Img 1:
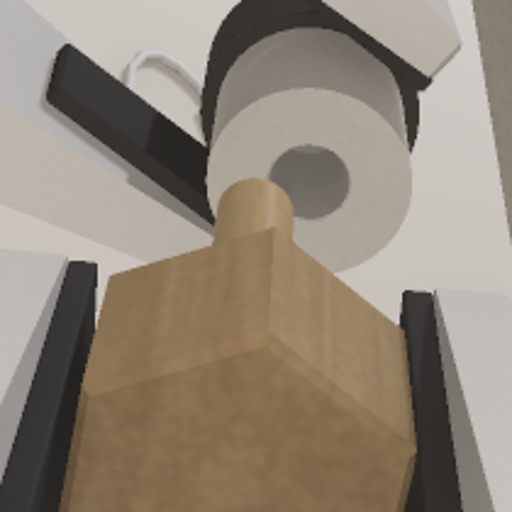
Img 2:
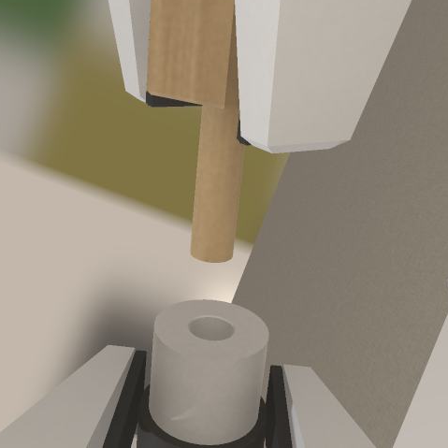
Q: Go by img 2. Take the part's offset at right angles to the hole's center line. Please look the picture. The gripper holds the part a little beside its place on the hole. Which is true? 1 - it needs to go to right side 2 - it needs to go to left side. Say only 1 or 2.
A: 1
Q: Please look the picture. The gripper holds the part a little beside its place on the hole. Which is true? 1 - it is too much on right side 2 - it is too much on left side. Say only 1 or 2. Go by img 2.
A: 2
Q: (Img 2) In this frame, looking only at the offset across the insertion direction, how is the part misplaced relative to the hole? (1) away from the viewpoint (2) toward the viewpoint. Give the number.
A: 2
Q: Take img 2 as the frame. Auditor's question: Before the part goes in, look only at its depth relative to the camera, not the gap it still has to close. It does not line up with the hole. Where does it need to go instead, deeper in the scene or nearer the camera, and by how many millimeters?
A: Deeper in the scene, 6.0 mm
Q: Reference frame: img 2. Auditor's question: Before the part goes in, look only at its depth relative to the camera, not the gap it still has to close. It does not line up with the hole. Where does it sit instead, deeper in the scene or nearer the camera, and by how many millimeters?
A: Nearer the camera, 6.0 mm
